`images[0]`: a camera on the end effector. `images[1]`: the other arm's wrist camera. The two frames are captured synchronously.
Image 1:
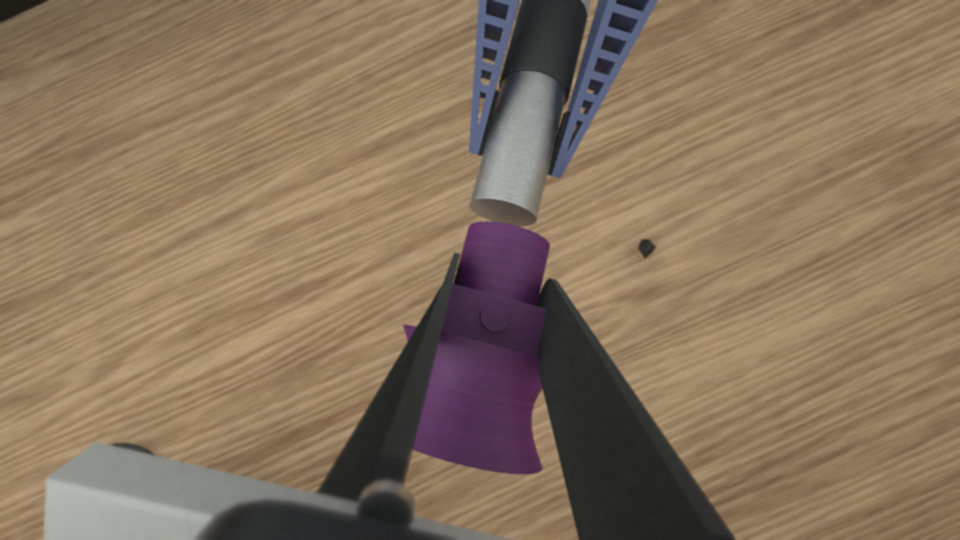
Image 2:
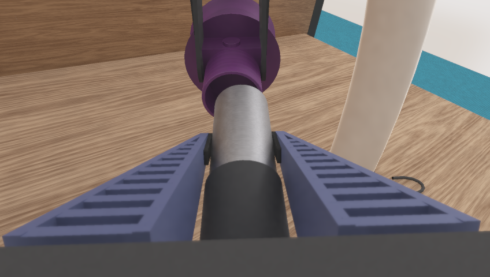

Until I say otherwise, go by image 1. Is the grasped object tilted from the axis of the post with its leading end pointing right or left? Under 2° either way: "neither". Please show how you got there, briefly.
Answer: Leading end at (509, 237)
50 mm back along its center line: (476, 370)
If it were straight, that would be at (476, 370)
The difference has a component of 0.0 px left
At about 2.86 px/mm, that's 0.0 / 2.86 = 0.0 mm
Its tail end leans asin(0.0 / 50) = 0° that way
Answer: neither
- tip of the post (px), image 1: (502, 213)
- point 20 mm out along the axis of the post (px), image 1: (490, 263)
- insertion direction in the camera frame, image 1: [0.24, -0.95, 0.19]
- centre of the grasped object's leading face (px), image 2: (232, 98)
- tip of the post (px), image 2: (241, 107)
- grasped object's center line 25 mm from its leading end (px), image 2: (232, 74)
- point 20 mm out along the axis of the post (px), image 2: (240, 86)
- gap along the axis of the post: 8.3 mm
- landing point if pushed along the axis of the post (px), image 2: (232, 107)
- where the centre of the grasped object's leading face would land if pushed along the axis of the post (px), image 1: (514, 216)
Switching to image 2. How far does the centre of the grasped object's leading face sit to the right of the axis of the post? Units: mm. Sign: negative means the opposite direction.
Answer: -4.4
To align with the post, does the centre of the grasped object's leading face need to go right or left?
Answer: right
